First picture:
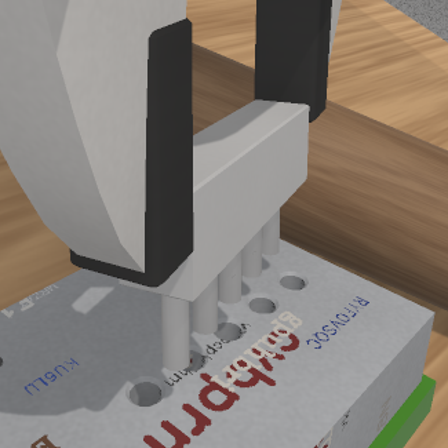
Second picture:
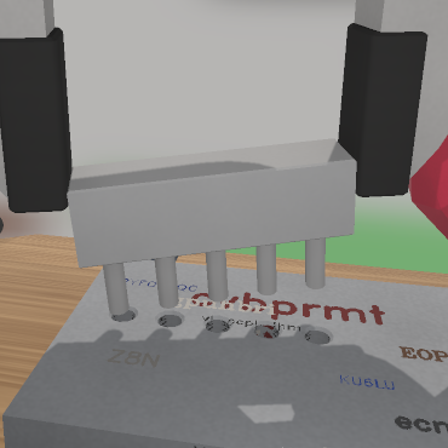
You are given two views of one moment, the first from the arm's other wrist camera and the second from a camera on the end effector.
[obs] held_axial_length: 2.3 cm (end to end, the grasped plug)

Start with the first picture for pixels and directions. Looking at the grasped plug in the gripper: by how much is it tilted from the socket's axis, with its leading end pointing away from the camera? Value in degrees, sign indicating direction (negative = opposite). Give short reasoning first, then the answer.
If it were straight, the grasped plug would be seen about 53° from end-on
It's seen about 60° from end-on
Its rear end leans 60 - 53 = 7° farther from the camera, so its leading end points closer to the camera
Answer: -7
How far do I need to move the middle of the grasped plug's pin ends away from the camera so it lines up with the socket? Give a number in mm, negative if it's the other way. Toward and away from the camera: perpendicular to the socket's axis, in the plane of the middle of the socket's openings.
0.0
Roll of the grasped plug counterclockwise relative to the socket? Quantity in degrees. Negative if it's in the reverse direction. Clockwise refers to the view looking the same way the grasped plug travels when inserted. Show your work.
Across its leading end, its midline runs from [219, 295] to [240, 300]
Matched to the socket, that would run from [221, 294] to [238, 301]
So it's rolled about 16° counterclockwise
Answer: +16
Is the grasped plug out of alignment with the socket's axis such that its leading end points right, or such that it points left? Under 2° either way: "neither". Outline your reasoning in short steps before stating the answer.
Leading end at [230, 298]
20 mm back along its center line: [230, 159]
If it were straight, that would be at [239, 167]
The difference has a component of 9.2 px left
At about 7.75 px/mm, that's 9.2 / 7.75 = 1.2 mm
Its rear end leans asin(1.2 / 20) = 3° that way, so its leading end points right
Answer: right
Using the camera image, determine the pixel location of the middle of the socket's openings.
[228, 328]
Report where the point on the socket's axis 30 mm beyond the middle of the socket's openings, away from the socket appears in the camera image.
[242, 132]
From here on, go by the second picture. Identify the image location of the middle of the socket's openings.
[217, 323]
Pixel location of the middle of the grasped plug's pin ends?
[218, 295]
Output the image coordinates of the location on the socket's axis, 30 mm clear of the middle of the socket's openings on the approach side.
[222, 147]
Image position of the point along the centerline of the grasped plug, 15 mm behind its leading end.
[213, 213]
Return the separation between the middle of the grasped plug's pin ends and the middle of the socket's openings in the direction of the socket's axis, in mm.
5.1
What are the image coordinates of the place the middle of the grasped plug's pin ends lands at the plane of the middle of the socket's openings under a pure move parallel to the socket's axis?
[217, 324]
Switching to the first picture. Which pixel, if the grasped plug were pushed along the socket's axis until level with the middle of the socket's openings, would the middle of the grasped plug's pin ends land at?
[227, 328]
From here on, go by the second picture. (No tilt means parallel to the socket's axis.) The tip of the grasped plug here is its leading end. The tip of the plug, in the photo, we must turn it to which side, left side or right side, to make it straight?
left
